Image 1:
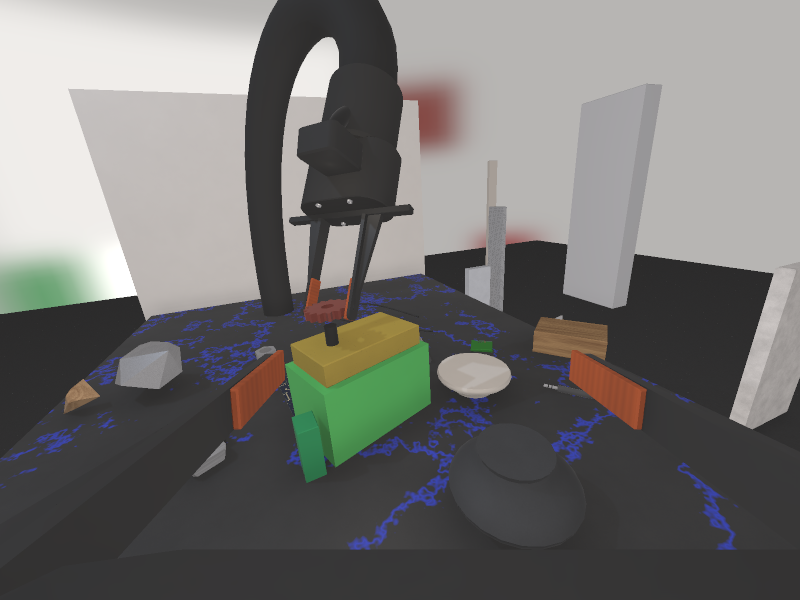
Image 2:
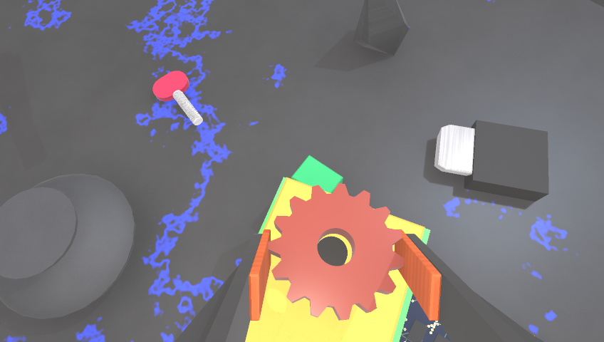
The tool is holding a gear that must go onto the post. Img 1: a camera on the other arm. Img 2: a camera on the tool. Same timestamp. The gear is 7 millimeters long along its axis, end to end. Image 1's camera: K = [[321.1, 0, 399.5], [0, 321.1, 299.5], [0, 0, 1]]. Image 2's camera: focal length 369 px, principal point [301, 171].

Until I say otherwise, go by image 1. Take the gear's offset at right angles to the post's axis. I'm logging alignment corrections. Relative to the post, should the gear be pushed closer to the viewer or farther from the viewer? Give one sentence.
It should be pushed closer to the viewer.
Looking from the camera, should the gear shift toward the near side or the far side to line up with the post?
Near side
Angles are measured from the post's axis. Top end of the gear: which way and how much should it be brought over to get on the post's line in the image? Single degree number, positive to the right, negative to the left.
3°
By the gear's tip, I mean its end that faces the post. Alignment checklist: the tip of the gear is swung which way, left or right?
right
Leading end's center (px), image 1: [328, 314]
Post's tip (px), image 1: [330, 325]
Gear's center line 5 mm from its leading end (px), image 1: [327, 308]
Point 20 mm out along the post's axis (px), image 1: [326, 303]
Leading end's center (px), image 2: [334, 251]
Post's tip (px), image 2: [331, 252]
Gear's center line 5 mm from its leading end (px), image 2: [335, 248]
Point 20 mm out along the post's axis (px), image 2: [333, 240]
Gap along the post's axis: 10 mm
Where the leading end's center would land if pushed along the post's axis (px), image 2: [333, 256]
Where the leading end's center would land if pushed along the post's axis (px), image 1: [330, 324]
